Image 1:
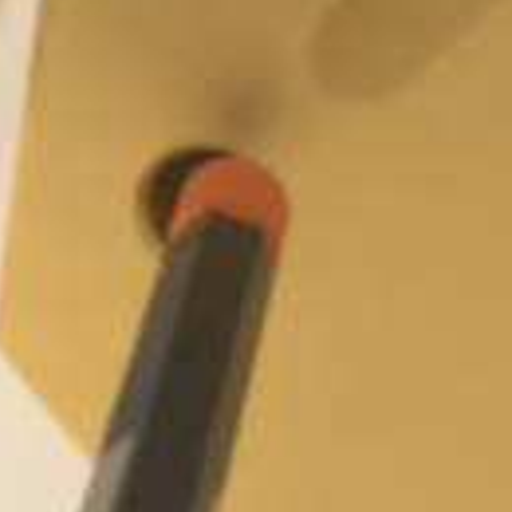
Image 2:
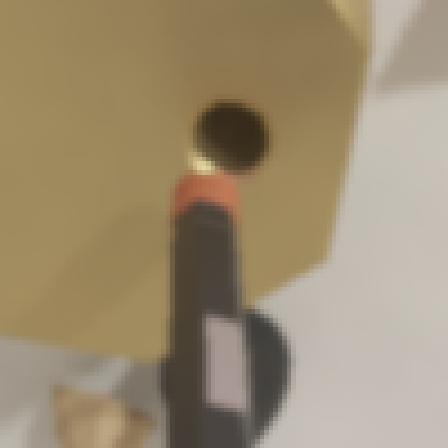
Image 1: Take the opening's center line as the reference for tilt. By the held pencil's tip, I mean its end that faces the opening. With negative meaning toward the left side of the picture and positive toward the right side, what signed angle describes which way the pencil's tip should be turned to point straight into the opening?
-6°
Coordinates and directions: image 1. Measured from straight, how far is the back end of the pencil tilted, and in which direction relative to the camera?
4°, away from the camera
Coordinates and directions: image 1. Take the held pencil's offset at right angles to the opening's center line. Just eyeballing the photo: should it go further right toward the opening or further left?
It should go further left.
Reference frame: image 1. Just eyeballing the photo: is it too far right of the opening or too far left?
It's too far right.
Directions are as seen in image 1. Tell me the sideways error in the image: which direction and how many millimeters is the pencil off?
Right, 2.8 mm
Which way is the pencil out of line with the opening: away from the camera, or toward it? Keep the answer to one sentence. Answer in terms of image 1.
It is out of line toward the camera.
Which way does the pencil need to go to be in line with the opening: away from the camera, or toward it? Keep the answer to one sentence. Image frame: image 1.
It needs to go away from the camera.
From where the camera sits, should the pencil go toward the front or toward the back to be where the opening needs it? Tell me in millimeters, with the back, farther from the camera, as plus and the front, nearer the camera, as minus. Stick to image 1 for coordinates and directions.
+4.9 mm
